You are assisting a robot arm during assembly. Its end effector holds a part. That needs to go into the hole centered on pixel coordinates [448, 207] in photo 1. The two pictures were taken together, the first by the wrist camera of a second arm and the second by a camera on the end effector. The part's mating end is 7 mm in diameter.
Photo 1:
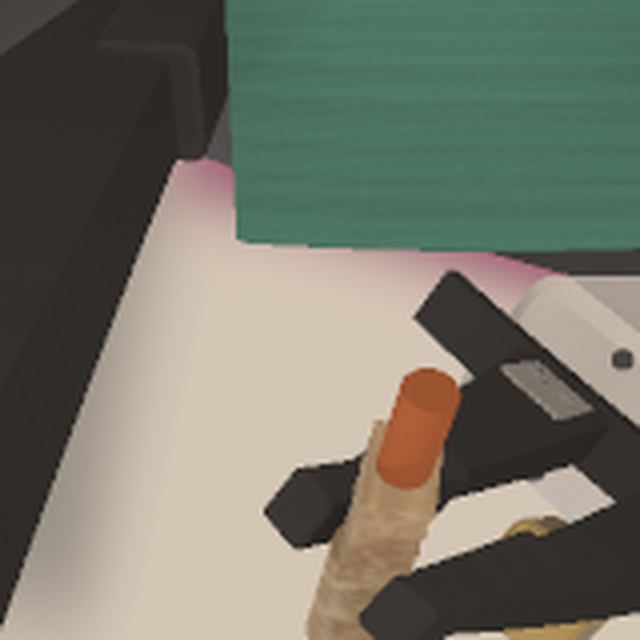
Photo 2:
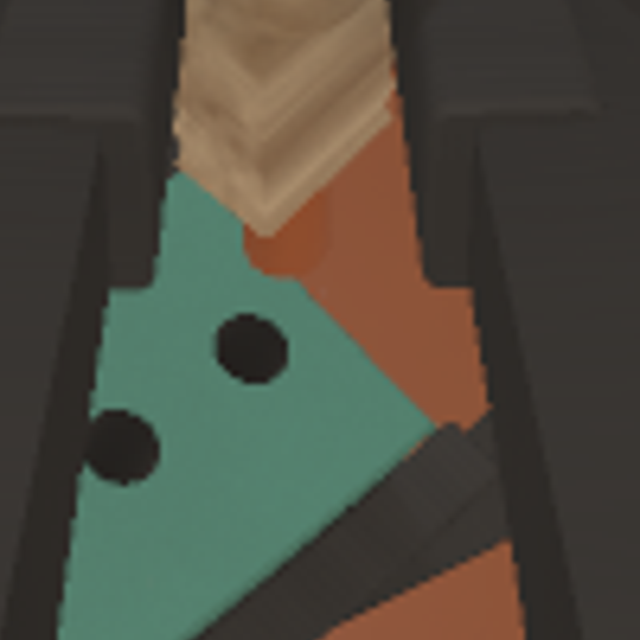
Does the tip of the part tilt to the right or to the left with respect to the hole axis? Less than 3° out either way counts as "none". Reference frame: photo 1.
right
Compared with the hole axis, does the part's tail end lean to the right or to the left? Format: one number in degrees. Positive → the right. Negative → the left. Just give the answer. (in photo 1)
-11
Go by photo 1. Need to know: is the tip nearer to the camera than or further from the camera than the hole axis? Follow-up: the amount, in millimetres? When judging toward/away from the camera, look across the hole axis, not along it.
further, 6.1 mm
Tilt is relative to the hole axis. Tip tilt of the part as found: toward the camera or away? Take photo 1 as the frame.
As found, the tip is tilted 15° toward the camera.
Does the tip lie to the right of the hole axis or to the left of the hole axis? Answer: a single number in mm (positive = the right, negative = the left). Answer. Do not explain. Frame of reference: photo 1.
-1.5
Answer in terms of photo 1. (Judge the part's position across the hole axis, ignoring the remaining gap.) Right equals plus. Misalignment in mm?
-1.5 mm
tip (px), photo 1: [431, 389]
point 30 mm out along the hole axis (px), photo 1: [444, 439]
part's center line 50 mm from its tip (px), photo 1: [361, 582]
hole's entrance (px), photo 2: [251, 349]
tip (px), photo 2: [285, 243]
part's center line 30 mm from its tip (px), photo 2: [283, 45]
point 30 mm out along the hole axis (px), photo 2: [358, 204]
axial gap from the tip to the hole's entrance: 27.4 mm
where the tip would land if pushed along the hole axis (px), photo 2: [195, 371]
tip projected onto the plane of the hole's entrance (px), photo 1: [433, 180]
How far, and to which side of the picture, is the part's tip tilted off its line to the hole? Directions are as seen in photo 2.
18° to the right
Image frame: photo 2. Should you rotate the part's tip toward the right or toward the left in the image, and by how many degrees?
Toward the left, 18°
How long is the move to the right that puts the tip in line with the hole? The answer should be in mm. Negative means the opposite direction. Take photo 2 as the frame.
+5.5
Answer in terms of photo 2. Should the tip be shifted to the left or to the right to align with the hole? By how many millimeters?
right, 5.5 mm
